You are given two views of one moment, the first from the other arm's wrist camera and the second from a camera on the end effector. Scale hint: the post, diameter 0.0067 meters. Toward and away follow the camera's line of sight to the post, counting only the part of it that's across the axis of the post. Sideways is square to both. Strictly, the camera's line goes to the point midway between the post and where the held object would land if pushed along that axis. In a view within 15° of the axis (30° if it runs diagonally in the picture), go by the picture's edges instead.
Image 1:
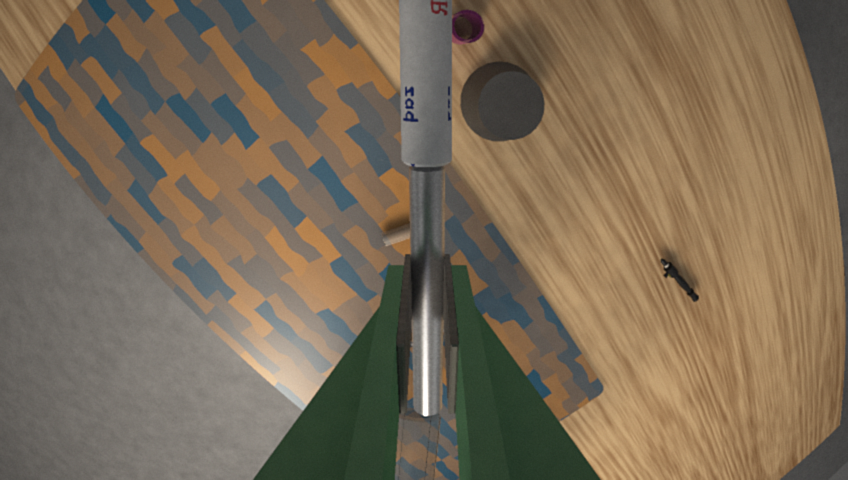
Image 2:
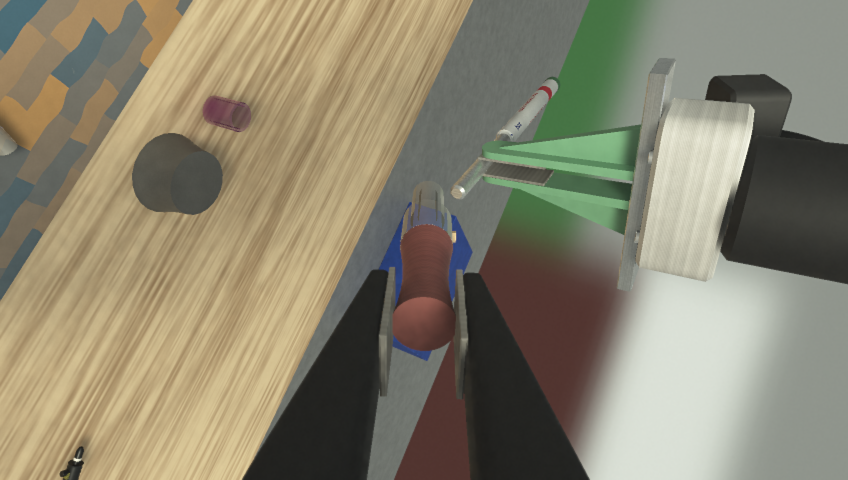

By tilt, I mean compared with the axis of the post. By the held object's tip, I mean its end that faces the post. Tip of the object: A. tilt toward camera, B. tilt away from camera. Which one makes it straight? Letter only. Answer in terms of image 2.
A

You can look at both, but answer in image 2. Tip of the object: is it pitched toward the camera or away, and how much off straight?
Away, 21°

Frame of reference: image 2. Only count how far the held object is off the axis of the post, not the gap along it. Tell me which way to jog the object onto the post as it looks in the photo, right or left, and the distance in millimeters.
Right, 8 millimeters

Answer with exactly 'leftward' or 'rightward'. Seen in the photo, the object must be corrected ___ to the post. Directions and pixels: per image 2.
rightward

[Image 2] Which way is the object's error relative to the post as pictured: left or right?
Left

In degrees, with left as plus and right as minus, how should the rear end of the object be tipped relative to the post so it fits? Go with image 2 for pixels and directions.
+16°

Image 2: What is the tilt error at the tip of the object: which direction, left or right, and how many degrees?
Left, 16°
